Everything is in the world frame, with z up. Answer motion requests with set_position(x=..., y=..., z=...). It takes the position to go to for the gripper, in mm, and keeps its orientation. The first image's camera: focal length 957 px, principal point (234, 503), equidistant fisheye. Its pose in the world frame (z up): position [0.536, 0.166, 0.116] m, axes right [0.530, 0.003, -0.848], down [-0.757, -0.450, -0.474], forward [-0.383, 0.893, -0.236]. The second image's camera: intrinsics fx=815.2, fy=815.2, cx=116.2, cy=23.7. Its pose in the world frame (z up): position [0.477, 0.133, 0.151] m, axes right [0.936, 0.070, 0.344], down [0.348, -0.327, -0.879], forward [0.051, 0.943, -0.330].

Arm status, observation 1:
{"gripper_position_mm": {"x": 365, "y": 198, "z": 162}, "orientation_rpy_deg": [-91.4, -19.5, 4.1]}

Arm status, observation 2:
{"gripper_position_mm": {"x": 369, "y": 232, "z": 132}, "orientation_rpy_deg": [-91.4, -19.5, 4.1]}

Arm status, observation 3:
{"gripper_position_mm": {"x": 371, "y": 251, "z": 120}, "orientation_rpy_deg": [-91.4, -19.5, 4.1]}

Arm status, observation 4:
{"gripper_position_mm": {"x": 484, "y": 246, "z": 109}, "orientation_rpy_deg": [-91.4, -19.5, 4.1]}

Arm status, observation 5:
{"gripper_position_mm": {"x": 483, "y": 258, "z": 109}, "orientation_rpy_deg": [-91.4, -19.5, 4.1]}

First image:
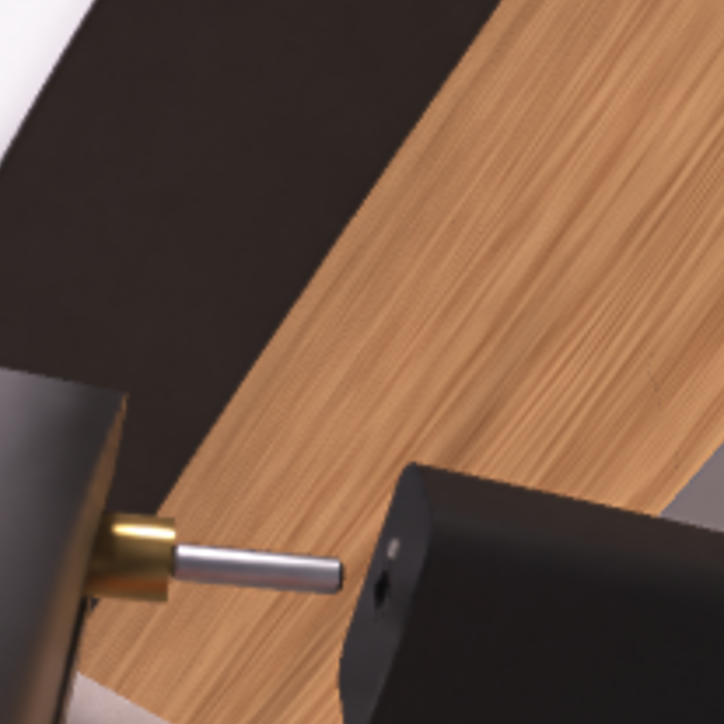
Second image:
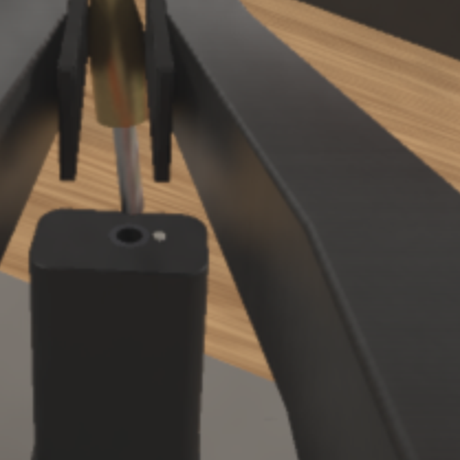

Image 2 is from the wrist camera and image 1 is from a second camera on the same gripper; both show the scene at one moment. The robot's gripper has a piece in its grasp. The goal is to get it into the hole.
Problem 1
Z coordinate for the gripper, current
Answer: 109
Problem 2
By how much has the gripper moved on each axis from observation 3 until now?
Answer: {"x": 112, "y": 7, "z": -11}
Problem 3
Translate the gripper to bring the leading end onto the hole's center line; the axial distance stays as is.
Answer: set_position(x=483, y=258, z=109)
